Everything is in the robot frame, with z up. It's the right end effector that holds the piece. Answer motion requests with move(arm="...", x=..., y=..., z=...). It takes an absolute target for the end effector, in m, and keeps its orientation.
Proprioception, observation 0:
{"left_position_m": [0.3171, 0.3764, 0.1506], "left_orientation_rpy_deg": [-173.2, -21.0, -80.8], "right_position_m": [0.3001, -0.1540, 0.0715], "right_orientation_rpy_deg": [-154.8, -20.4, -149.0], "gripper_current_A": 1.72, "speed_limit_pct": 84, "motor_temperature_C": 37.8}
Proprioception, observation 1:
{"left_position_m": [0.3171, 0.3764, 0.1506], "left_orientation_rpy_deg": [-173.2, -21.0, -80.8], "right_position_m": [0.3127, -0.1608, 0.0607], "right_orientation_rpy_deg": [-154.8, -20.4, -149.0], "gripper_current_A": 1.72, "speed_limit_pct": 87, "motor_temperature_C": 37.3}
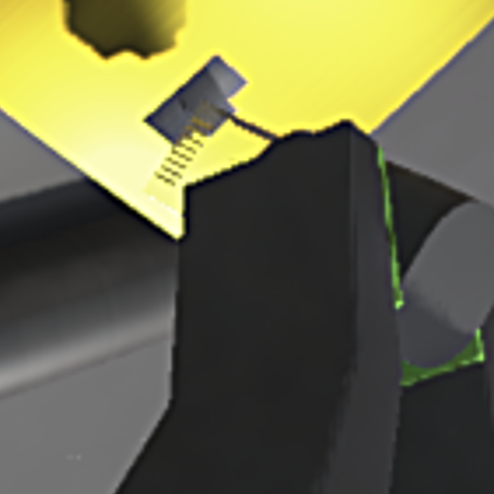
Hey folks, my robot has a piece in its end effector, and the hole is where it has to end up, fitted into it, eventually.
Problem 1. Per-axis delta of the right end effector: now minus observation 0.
[0.0126, -0.0068, -0.0108]
